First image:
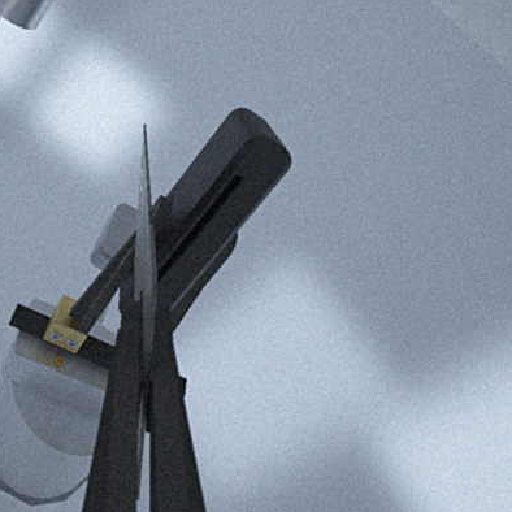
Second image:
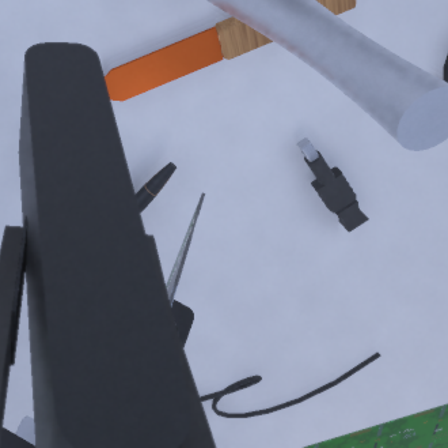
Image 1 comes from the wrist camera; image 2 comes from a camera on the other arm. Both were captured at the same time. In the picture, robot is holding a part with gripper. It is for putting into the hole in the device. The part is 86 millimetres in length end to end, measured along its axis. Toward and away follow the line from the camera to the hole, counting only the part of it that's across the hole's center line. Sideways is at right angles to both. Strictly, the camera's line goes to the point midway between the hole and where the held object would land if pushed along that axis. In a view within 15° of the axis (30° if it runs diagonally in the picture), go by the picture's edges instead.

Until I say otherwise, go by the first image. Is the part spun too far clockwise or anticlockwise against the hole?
anticlockwise

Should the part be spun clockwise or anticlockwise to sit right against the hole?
clockwise

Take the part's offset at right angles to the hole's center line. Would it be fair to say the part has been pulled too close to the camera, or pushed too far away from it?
pulled

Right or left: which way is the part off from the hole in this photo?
It's off to the left.

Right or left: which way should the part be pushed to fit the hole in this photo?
It should be pushed to the right.

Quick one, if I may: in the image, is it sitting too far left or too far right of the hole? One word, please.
left
